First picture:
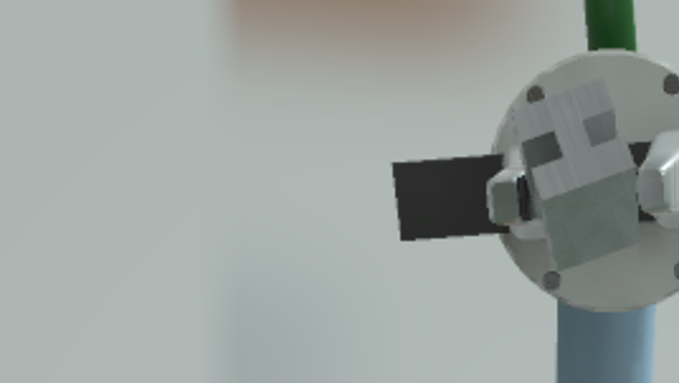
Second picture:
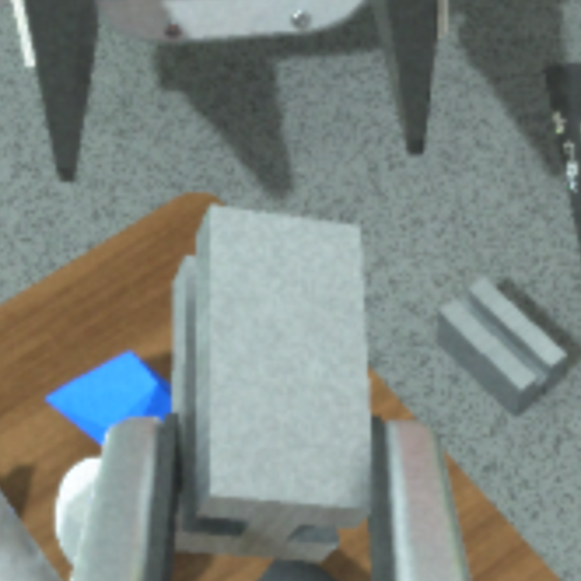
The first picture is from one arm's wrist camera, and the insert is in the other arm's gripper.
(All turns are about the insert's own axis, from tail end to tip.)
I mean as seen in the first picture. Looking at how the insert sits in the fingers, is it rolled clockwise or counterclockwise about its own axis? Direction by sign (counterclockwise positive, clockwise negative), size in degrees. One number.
+16

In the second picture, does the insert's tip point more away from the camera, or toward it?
Away

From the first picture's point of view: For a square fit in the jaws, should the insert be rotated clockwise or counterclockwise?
Clockwise

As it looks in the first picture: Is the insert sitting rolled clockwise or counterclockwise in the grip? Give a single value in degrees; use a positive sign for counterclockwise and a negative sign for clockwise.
+16

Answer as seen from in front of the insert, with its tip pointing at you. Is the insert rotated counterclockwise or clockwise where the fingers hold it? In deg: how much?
Counterclockwise, 16°
